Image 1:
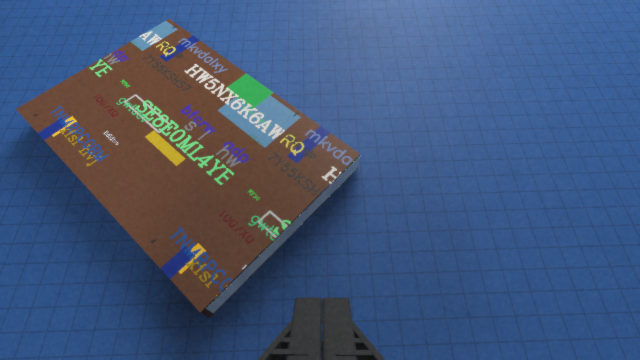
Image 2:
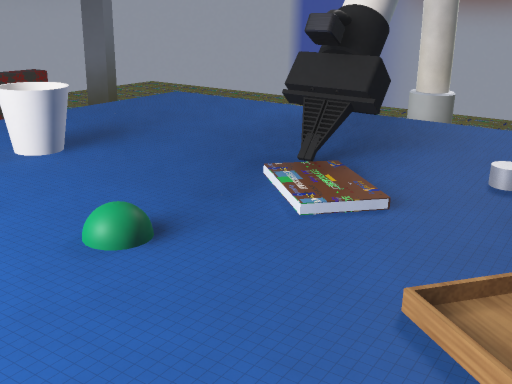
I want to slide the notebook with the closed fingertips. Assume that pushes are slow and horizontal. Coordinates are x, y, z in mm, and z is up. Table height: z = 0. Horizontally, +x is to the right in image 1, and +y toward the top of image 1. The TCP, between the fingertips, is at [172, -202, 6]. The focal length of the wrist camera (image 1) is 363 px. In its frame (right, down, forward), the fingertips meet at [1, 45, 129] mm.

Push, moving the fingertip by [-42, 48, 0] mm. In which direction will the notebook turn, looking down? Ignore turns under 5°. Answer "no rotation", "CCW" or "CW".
no rotation

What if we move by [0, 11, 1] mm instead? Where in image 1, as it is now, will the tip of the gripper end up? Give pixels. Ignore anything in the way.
[322, 273]

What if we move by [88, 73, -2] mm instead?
[513, 142]

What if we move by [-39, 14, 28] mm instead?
[196, 240]
